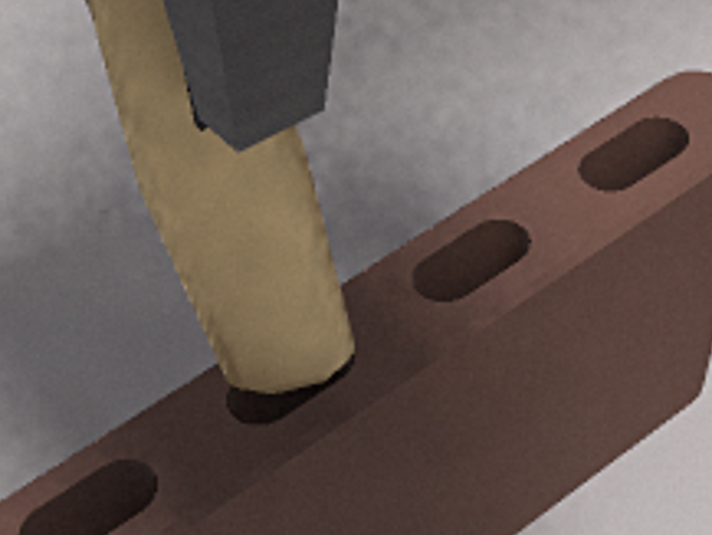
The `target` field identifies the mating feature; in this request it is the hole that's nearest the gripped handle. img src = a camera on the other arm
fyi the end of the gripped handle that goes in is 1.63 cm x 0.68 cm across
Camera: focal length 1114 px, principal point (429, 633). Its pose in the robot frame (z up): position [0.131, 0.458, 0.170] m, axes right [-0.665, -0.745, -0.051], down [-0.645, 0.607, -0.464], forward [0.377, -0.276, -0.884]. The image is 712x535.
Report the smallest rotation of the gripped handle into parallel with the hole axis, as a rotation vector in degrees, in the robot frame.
[6, 4, 0]

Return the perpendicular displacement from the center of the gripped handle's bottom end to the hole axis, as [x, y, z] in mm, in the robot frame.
[3.3, -1.1, 0.0]

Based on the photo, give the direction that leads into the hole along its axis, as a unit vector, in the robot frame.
[0.00, 0.00, -1.00]

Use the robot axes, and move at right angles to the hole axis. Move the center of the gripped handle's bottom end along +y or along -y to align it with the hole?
-y

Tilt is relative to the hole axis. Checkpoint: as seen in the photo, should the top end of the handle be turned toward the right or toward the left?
right

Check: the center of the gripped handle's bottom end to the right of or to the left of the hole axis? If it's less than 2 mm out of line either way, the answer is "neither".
neither

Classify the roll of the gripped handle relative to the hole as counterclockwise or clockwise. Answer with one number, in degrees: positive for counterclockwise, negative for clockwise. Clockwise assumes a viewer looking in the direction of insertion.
-27.5

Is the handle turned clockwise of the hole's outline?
Yes.

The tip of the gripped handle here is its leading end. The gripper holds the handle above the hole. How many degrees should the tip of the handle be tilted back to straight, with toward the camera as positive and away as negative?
+6.4°
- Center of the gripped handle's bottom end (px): (294, 374)
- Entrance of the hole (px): (291, 377)
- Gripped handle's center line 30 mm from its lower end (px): (234, 203)
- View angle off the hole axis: 41.7°
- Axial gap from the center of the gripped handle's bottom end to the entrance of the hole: 4.4 mm
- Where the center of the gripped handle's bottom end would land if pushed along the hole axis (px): (300, 397)
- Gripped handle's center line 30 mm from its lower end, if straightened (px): (247, 174)
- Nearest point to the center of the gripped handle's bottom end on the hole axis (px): (285, 354)
